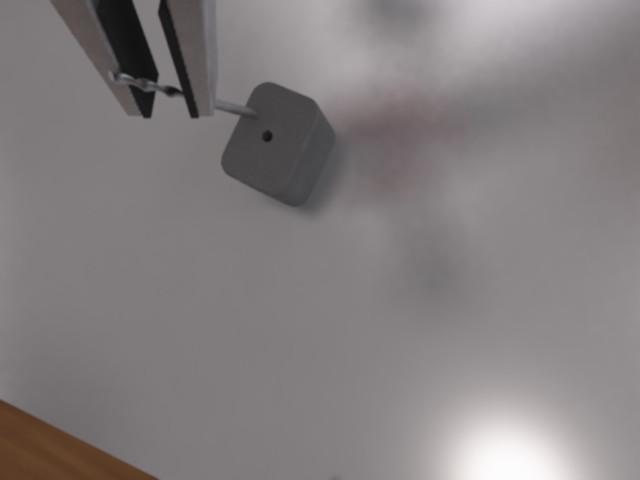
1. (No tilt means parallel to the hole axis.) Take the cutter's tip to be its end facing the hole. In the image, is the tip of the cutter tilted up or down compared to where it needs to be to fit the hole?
up
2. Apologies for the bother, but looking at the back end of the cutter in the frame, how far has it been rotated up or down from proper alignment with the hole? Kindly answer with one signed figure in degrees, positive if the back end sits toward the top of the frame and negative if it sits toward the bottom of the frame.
-6°
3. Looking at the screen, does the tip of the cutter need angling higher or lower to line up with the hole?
Lower
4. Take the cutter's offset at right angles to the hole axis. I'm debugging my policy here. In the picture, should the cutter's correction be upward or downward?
Downward
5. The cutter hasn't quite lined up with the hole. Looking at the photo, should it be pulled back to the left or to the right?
It should be pulled back to the right.
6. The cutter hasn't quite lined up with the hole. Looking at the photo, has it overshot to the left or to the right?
It has overshot to the left.
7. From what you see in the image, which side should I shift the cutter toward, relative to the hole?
The right
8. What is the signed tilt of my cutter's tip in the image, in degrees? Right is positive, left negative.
21°
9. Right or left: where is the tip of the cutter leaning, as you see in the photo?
right
